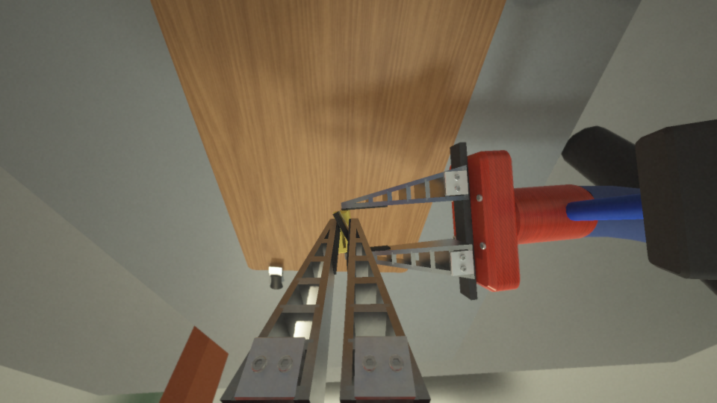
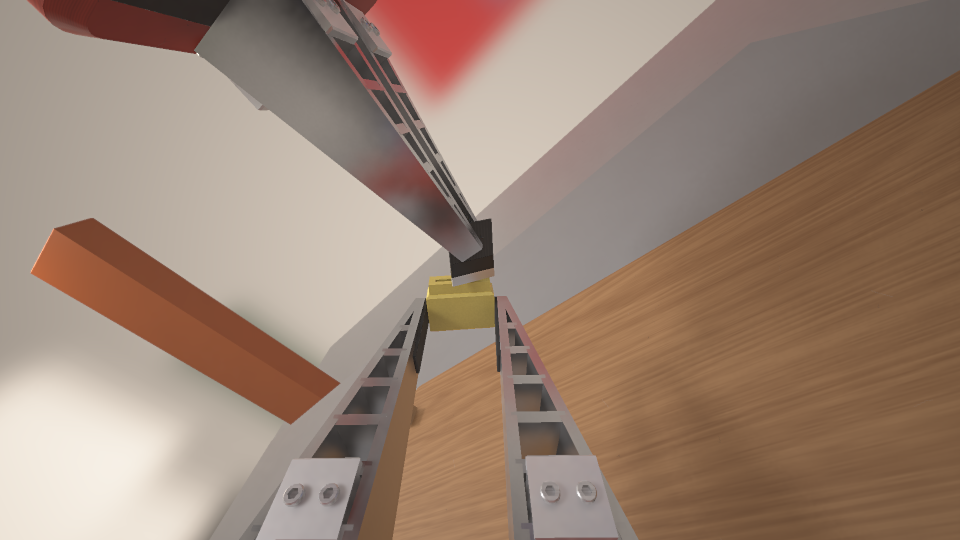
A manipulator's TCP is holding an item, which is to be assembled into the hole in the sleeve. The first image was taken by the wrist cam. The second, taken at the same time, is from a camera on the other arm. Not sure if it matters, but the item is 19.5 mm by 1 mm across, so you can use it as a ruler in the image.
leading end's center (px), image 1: (345, 223)
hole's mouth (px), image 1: (342, 233)
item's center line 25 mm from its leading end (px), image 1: (341, 228)
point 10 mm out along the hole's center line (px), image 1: (341, 235)
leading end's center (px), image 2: (473, 280)
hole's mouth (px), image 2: (459, 278)
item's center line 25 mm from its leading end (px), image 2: (469, 224)
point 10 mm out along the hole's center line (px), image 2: (457, 258)
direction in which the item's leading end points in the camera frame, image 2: [0.06, 0.91, 0.42]
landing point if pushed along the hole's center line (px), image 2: (473, 281)
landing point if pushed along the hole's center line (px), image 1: (345, 223)
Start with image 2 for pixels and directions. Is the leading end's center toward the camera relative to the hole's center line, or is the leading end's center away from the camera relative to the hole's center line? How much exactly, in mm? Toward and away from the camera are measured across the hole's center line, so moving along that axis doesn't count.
toward, 3.2 mm
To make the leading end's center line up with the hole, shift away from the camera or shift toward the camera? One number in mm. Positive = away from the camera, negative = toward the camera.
3.2
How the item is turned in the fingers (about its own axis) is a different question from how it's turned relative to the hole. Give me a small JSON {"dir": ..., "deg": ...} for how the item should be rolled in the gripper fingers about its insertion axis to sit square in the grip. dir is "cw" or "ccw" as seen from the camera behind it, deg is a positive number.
{"dir": "cw", "deg": 28}
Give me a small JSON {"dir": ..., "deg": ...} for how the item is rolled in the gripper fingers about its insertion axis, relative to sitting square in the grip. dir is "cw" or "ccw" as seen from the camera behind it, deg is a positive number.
{"dir": "ccw", "deg": 28}
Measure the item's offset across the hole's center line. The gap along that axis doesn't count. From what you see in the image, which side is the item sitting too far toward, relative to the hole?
The right
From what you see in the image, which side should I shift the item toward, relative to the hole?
The left
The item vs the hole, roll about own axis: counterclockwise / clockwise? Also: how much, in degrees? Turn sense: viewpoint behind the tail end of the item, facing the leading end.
counterclockwise, 21°
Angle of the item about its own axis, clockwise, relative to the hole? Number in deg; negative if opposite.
-21
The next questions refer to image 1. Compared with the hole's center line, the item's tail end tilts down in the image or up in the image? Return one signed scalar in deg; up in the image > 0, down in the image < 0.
-1
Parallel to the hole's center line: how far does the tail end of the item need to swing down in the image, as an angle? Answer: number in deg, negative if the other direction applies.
-1
